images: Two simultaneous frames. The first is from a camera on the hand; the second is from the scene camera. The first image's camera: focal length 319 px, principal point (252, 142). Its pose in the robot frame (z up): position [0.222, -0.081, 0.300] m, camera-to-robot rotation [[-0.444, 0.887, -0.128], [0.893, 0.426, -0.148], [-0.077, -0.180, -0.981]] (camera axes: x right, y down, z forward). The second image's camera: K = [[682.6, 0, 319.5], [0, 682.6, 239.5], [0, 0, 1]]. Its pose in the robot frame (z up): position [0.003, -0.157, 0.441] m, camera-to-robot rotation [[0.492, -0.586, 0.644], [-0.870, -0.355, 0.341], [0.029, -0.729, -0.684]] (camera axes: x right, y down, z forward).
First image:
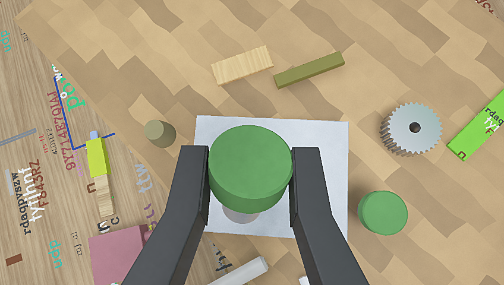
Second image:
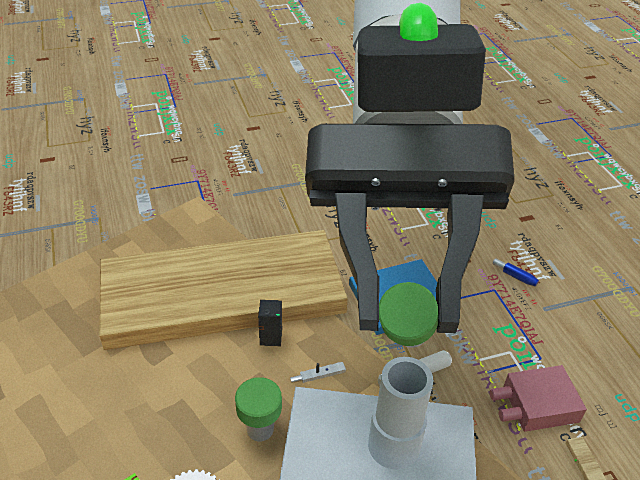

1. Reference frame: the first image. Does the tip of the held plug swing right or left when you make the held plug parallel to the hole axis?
Right

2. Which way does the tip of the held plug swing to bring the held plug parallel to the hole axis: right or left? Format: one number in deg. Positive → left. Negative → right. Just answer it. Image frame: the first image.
-10

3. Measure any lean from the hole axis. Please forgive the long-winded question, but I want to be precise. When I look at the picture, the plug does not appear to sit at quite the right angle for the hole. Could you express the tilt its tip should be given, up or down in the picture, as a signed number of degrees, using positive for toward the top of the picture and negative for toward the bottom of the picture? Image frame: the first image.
+24°

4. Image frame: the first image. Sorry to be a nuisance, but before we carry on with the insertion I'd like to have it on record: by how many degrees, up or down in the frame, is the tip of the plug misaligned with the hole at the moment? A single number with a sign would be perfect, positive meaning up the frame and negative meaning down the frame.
-24°

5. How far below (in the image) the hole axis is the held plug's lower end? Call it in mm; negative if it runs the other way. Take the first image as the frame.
+11.6

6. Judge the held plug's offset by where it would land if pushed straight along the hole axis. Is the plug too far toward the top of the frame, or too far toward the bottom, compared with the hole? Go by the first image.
Too far toward the bottom

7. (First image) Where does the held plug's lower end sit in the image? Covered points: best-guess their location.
(242, 204)

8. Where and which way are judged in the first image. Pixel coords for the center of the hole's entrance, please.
(247, 180)

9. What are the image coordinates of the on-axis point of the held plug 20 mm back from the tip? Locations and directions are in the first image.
(246, 183)

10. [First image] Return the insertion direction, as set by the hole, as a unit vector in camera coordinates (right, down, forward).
[0.08, 0.18, 0.98]

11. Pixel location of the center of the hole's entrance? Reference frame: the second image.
(407, 377)

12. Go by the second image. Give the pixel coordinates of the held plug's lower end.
(411, 331)

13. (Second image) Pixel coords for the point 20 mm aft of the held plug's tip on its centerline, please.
(409, 320)

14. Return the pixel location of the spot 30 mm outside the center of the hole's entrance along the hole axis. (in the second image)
(414, 342)

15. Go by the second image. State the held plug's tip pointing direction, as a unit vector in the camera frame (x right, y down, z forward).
[0.17, 0.39, 0.90]

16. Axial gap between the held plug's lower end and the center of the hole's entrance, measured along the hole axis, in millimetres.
24.7 mm

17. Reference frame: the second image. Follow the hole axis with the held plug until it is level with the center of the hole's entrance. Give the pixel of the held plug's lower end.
(406, 360)

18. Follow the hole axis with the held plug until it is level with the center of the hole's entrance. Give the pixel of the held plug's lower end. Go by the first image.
(247, 203)
